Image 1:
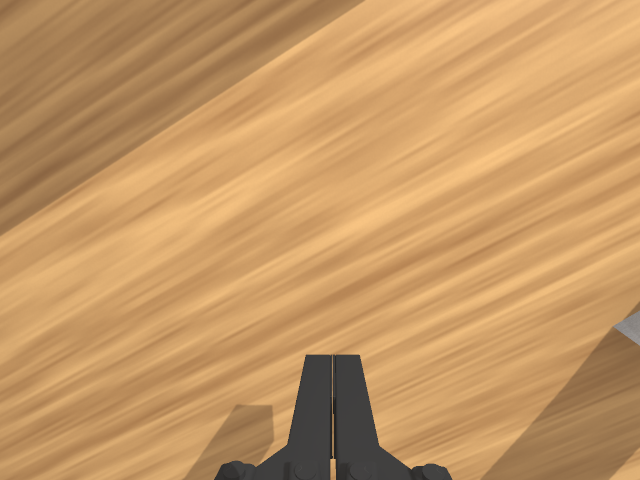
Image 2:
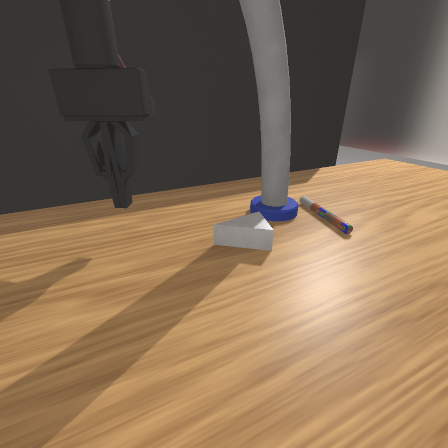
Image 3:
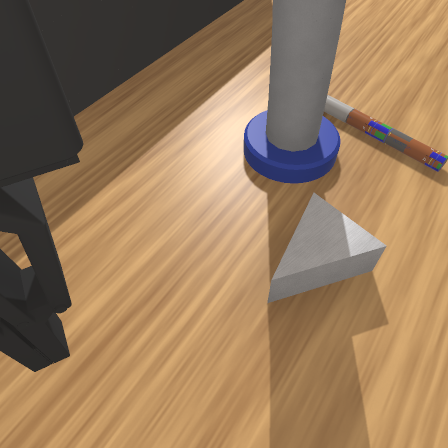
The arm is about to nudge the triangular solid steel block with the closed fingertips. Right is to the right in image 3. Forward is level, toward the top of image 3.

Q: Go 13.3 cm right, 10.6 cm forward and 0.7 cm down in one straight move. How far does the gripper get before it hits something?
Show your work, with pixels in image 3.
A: Path of the gripper's tip: (48, 345) to (284, 198)
Height above the table: 5.7 cm to 5.0 cm
Nothing is in the way.
Answer: All the way
